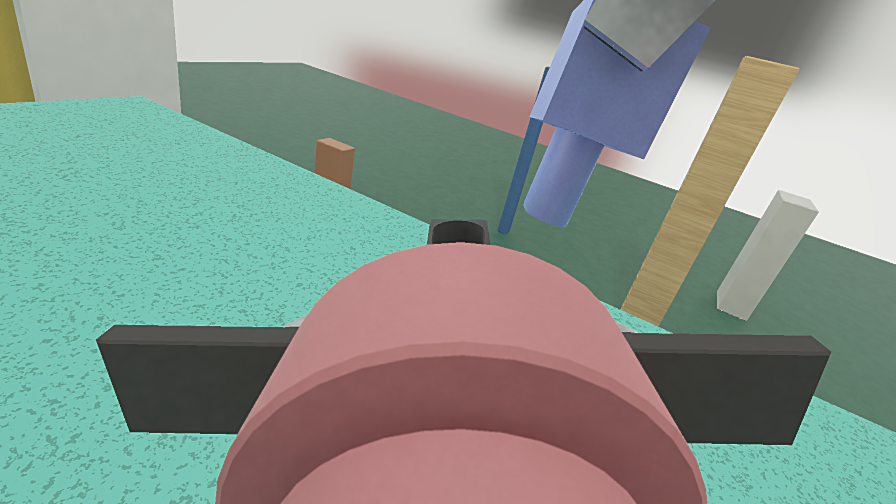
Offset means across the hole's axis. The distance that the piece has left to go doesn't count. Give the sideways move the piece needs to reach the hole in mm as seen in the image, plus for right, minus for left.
-23.1 mm
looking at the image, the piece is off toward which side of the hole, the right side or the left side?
the right side
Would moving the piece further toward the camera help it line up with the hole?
Yes
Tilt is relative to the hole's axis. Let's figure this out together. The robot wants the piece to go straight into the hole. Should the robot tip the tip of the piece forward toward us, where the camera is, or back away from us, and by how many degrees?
Back away from us, 10 degrees.
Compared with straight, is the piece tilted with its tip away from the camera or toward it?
It's tilted with its tip toward the camera.
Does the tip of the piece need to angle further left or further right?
Further right
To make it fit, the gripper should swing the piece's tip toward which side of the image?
Right
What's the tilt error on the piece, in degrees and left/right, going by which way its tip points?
19° left
